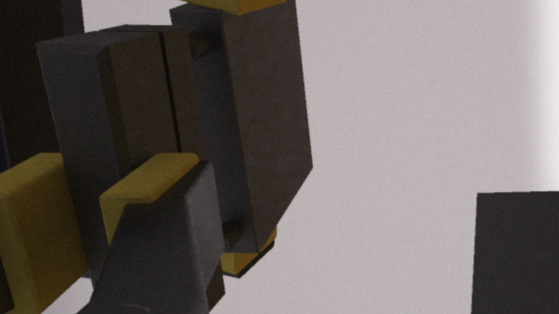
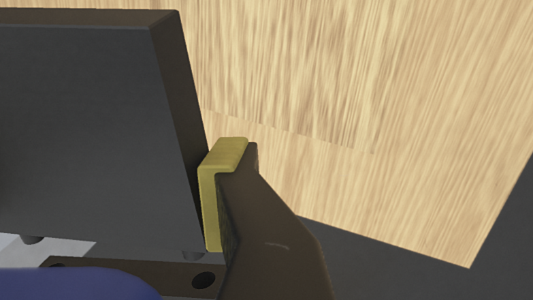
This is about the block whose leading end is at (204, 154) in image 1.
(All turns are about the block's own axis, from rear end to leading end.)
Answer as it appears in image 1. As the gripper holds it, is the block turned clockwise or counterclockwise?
Counterclockwise
